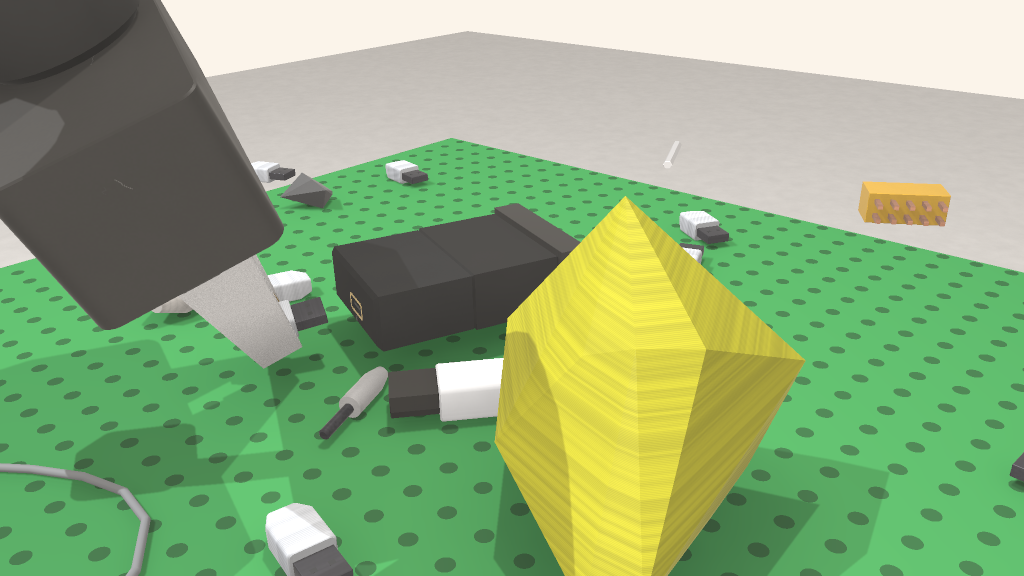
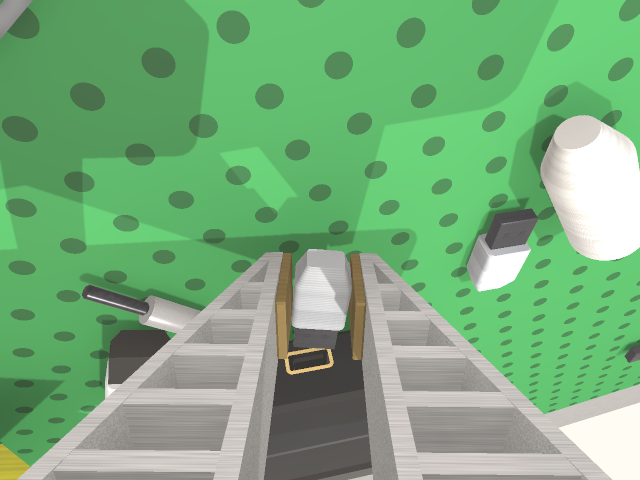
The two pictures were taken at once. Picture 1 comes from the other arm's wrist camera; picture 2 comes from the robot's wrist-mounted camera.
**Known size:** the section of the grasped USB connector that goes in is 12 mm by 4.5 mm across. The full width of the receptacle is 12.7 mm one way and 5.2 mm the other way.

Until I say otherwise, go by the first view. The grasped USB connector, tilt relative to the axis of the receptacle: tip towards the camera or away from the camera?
Towards

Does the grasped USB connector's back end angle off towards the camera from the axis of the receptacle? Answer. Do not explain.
No

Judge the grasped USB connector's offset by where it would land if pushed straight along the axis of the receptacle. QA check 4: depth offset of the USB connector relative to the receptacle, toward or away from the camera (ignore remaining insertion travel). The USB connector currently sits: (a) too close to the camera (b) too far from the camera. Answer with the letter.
b

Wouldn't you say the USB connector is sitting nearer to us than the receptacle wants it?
No

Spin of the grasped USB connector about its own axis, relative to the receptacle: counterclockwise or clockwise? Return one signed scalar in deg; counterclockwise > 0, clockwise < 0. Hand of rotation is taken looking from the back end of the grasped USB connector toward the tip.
-12

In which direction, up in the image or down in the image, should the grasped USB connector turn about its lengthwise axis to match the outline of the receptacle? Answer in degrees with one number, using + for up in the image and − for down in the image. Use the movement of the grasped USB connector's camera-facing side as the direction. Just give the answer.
12

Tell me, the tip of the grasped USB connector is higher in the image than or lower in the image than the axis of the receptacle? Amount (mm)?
Higher, 1.4 mm

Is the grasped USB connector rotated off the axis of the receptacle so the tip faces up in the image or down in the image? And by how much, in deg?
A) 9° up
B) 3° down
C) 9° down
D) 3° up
D
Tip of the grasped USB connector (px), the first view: (324, 309)
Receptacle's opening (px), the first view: (356, 305)
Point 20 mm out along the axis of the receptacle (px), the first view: (306, 317)
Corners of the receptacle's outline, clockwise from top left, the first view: (350, 293), (360, 306), (361, 318), (351, 305)
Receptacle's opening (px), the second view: (308, 359)
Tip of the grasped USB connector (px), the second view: (314, 342)
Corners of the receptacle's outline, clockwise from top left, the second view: (287, 355), (326, 348), (330, 363), (290, 371)
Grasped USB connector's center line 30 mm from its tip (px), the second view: (324, 269)
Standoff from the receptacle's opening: 12.4 mm
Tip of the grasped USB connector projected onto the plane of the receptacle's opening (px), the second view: (314, 361)
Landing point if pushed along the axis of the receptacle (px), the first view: (354, 302)
